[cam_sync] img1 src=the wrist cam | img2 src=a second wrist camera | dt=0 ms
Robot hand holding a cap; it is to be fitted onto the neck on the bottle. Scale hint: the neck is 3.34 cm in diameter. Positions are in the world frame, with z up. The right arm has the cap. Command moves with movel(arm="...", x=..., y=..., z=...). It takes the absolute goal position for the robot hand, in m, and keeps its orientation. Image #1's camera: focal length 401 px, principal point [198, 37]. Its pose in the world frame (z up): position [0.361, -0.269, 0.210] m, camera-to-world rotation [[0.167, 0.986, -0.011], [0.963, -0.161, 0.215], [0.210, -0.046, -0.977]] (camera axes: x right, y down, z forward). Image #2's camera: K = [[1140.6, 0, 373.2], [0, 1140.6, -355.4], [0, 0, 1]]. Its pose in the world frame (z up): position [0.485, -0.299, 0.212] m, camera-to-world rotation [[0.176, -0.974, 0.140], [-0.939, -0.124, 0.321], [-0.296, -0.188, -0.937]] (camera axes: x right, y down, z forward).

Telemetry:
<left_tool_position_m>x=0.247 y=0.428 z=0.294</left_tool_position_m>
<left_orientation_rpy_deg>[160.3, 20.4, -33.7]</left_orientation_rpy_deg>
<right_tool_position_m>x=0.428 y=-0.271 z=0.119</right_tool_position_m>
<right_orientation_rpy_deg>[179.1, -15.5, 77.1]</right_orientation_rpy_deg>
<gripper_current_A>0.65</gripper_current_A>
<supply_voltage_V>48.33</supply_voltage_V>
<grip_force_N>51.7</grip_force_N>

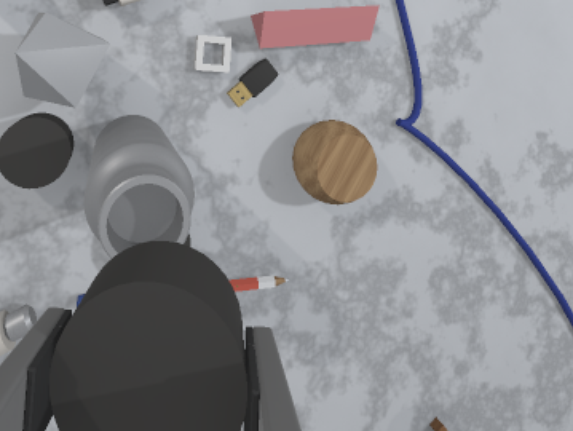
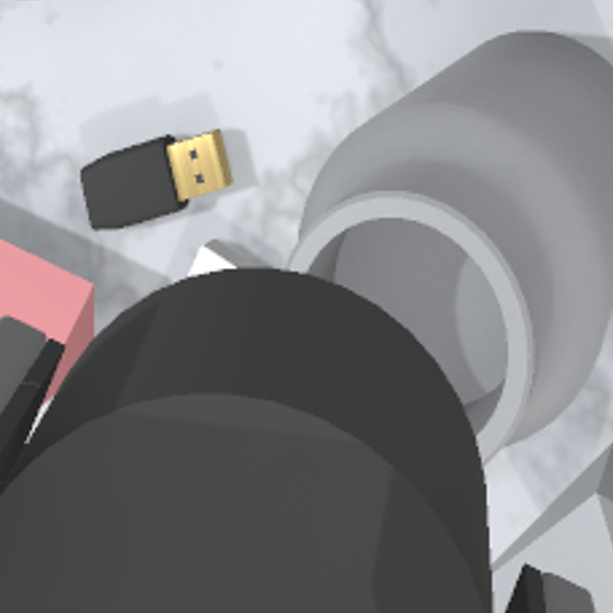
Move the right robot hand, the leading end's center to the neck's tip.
movel(arm="right", x=0.424, y=-0.270, z=0.071)
